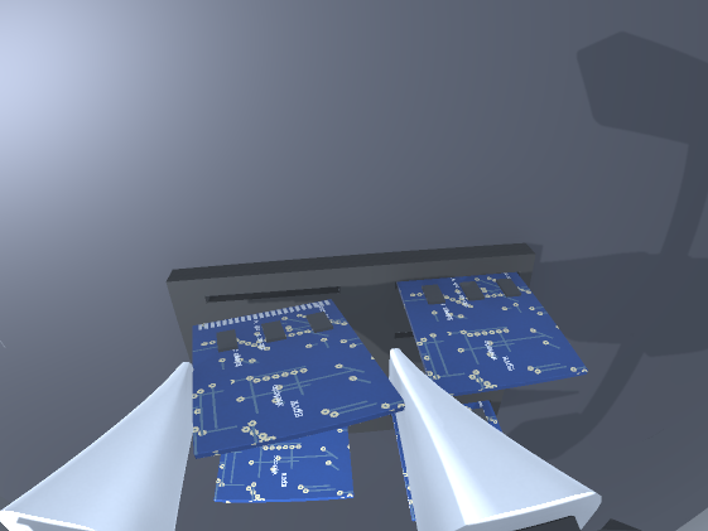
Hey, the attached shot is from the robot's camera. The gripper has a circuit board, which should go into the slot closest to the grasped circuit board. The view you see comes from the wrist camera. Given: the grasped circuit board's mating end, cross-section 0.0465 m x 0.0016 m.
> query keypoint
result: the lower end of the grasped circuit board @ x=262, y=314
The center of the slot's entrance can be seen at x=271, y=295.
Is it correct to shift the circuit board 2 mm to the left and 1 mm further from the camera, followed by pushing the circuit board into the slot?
No. That move goes the wrong way. Tilt the circuit board's back end 11.4° to the left and 11.8° further from the camera, pivoting on its leading end. Move the circuit board 2 mm to the right and 1 mm further from the camera. Then slide it straight in.
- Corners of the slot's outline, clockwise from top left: x=206, y=297, x=339, y=287, x=339, y=293, x=207, y=303
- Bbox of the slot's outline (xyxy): [206, 287, 339, 303]
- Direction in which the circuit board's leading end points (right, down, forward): [-0.25, -0.34, 0.91]
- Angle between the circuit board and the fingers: 16.3°
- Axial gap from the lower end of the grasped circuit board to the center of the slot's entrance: 13 mm
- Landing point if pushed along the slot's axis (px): x=265, y=293
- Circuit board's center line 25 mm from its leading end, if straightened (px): x=255, y=365
